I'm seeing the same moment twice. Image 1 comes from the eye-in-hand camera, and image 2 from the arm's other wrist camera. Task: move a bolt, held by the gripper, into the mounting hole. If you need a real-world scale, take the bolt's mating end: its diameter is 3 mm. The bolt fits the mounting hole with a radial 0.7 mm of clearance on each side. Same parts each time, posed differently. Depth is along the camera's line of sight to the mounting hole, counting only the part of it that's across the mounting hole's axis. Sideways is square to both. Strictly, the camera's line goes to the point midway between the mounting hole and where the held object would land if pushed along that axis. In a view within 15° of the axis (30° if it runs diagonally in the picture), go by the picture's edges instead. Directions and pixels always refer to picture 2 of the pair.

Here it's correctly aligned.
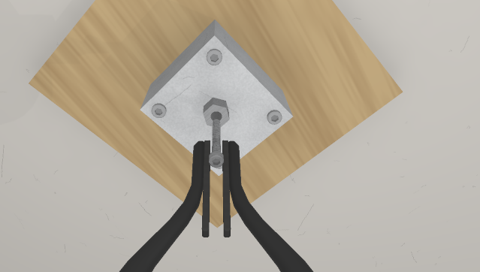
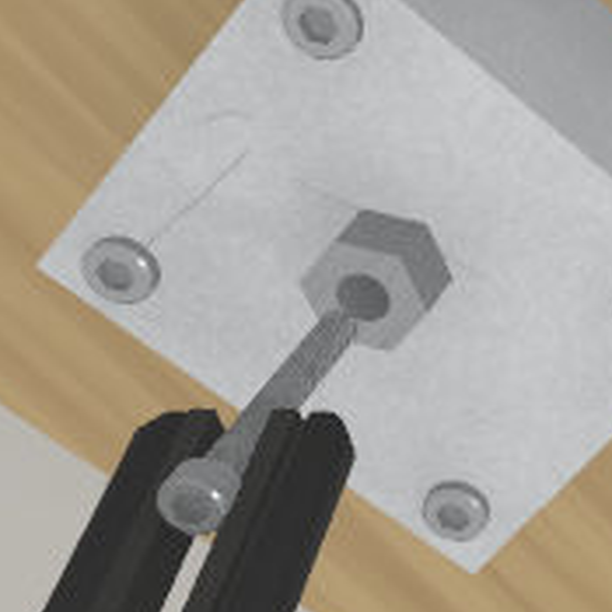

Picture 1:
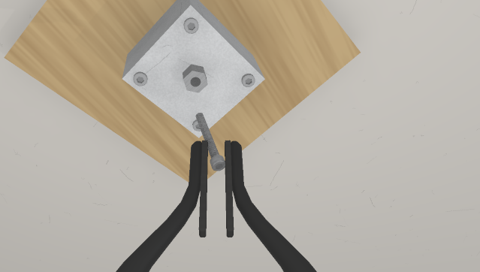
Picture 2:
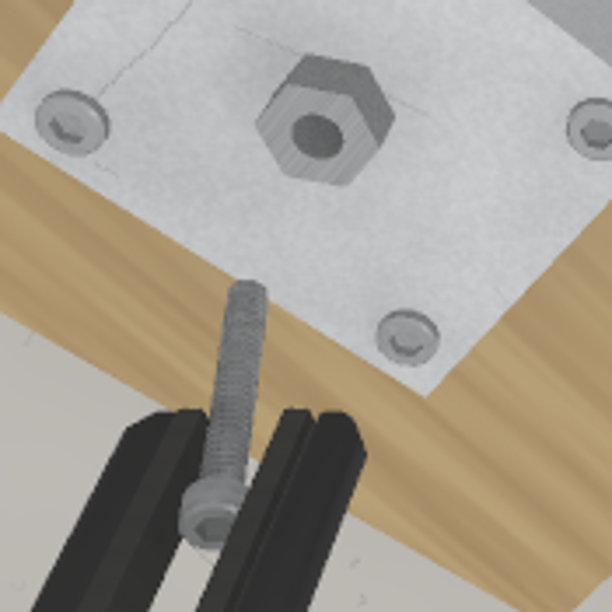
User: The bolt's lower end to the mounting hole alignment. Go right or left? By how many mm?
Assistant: left, 1.2 mm
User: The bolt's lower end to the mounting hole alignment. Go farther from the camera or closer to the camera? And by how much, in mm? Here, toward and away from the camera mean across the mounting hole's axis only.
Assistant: closer, 1.9 mm
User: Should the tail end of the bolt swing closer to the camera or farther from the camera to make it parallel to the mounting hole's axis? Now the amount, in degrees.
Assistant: 0°
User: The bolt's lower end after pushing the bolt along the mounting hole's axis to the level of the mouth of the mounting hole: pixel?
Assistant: (321, 160)

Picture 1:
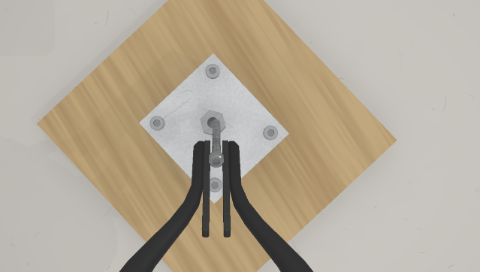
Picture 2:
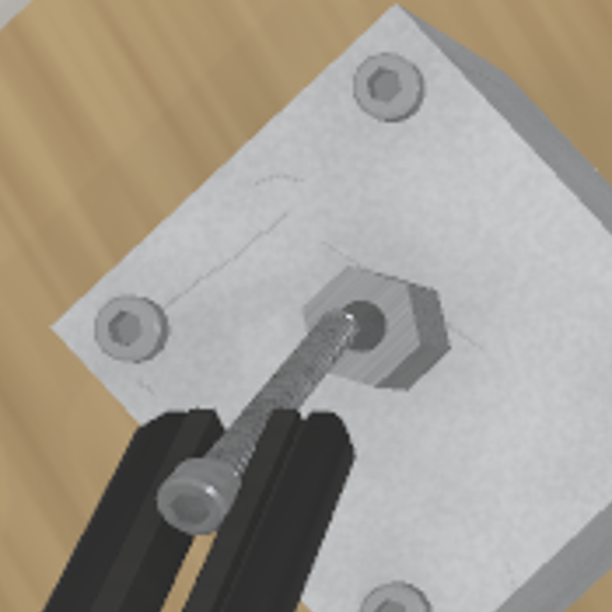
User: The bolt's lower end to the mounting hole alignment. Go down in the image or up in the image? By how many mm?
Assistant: up, 0.2 mm
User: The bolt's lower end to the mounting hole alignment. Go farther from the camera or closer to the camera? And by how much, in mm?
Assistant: farther, 1.6 mm
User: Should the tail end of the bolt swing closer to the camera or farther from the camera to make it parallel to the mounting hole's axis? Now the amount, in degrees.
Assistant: farther, 7°
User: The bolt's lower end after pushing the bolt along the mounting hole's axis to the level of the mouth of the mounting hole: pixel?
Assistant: (378, 331)
